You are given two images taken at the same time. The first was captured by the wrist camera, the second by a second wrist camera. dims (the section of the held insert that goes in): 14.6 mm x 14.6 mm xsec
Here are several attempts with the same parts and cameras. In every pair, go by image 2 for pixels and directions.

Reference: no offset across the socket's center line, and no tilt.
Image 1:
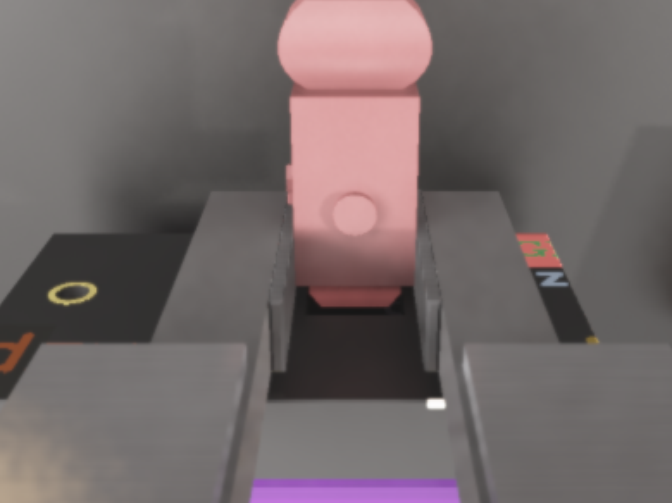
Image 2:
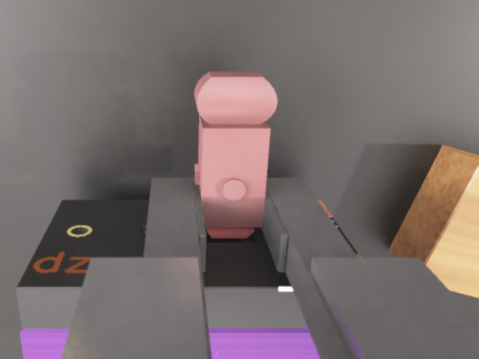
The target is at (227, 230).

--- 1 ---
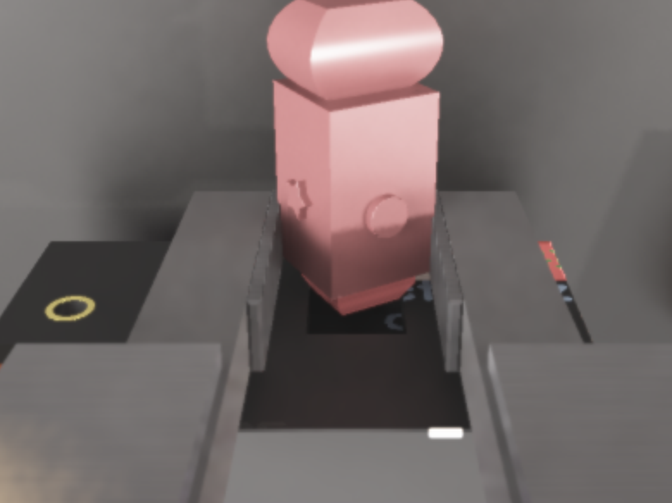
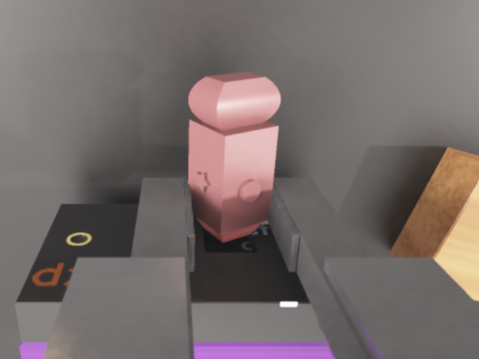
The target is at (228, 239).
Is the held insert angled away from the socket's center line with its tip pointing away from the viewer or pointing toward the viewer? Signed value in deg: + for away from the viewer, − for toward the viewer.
0
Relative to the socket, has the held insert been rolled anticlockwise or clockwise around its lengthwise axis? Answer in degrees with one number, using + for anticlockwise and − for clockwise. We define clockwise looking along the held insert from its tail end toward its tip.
30
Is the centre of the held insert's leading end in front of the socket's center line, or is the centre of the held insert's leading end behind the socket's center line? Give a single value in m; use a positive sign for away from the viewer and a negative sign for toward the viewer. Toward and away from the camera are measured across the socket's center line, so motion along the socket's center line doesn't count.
0.0031

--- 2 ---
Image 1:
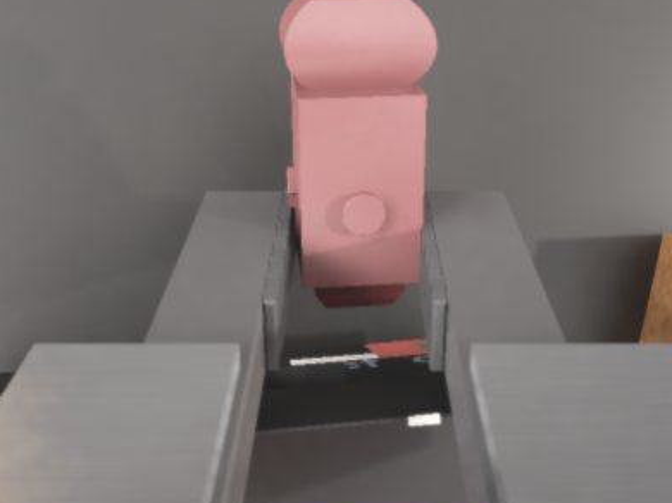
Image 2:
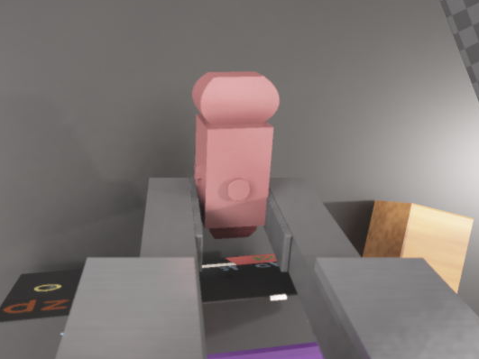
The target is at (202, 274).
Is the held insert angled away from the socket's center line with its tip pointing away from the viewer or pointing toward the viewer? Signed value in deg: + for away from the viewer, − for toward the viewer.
20
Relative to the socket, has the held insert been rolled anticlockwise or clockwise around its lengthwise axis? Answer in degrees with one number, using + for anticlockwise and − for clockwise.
-3
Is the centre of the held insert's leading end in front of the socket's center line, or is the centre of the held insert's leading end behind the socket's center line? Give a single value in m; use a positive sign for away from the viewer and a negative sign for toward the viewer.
0.0040

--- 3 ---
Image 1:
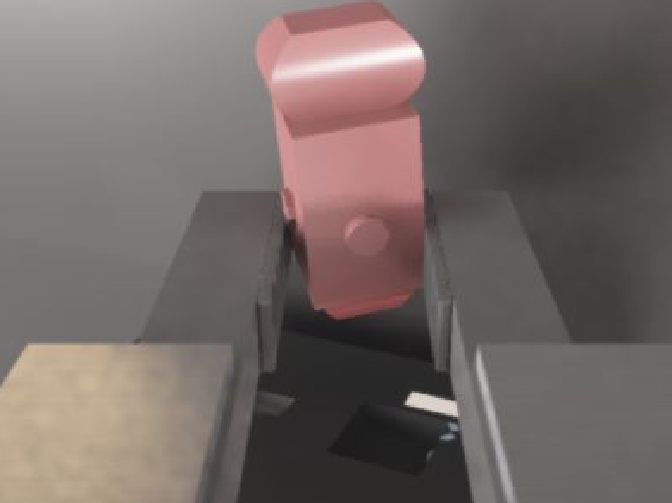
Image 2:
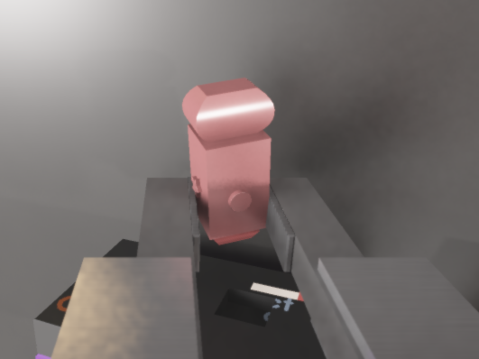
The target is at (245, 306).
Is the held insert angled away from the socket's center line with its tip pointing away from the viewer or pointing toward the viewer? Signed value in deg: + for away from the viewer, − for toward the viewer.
10
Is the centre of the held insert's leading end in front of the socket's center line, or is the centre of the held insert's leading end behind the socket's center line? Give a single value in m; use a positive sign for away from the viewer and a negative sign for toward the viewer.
0.0105

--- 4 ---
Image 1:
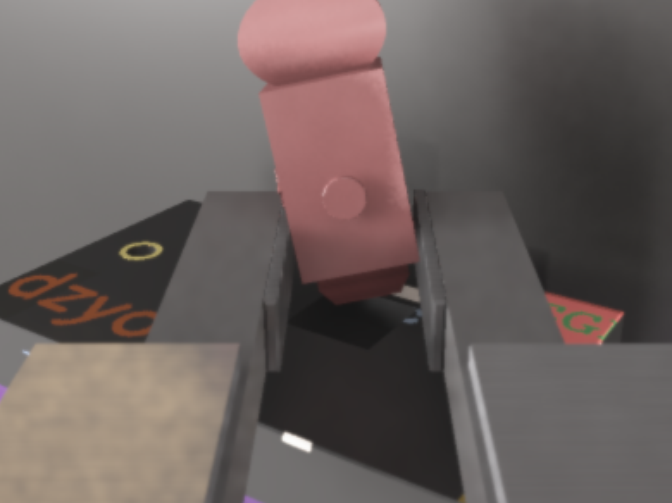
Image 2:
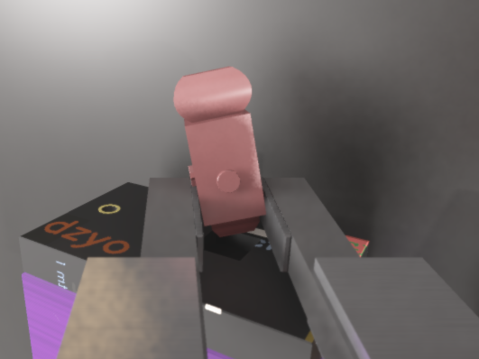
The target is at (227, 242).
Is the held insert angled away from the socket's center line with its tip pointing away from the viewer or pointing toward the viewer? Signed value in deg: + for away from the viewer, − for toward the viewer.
-6
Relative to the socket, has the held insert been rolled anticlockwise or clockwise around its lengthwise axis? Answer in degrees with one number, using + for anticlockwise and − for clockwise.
33
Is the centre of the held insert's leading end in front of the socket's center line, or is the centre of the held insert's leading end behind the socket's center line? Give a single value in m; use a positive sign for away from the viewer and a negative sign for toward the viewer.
0.0042
